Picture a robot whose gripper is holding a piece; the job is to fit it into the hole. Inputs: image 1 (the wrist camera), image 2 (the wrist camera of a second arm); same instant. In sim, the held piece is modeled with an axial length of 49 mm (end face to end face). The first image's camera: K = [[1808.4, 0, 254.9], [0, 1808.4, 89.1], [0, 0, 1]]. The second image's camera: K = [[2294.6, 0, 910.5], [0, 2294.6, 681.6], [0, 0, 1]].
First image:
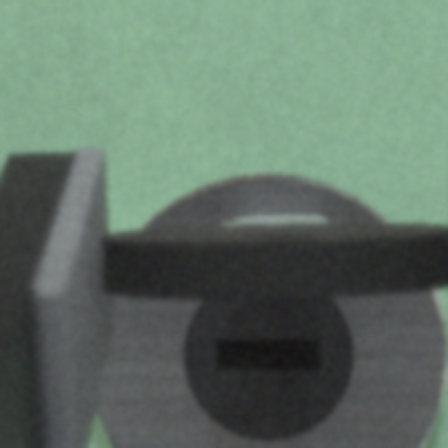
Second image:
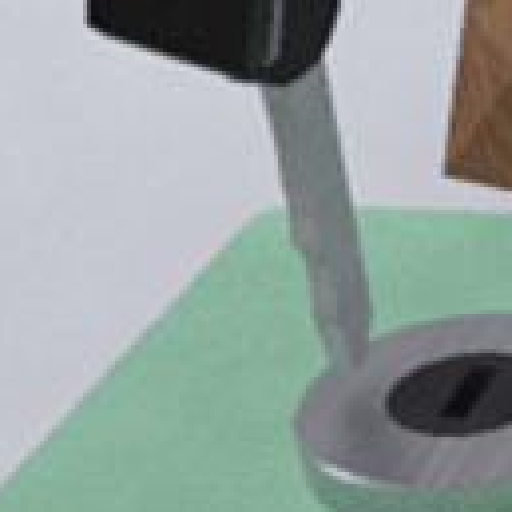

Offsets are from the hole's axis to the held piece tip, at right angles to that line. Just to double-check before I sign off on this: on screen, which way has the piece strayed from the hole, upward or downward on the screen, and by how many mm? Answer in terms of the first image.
Upward, 10.8 mm
